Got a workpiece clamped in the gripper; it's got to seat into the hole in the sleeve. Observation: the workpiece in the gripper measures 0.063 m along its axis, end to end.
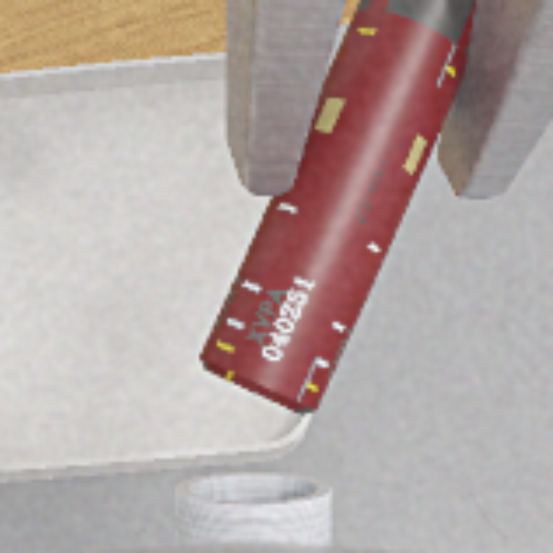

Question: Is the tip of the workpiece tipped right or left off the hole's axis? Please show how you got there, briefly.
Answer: Tip at (253, 392)
30 mm back along its center line: (364, 146)
If it were straight, that would be at (250, 117)
The difference has a component of 115.1 px right
At about 9.12 px/mm, that's 115.1 / 9.12 = 12.6 mm
Its rear end leans asin(12.6 / 30) = 25° that way, so its tip points left
Answer: Left

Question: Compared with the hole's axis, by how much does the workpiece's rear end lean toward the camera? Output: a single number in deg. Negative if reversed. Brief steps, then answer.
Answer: If it were straight, the workpiece would be seen about 83° from end-on
It's seen about 90° from end-on
Its rear end leans 90 - 83 = 7° away from the camera, so its tip points toward the camera
Answer: -7

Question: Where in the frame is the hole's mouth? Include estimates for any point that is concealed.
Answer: (253, 487)

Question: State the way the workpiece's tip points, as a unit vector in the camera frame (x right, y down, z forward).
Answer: [-0.41, 0.91, 0.06]

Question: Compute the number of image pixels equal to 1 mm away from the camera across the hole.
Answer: 1.8

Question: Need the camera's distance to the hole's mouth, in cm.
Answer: 13.3 cm

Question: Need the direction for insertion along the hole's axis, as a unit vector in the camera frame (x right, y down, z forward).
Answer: [0.02, 0.99, 0.14]

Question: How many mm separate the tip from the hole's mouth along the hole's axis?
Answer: 11.0 mm

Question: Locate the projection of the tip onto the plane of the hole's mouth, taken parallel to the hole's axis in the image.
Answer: (253, 491)

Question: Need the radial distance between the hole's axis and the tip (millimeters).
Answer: 1.8 mm
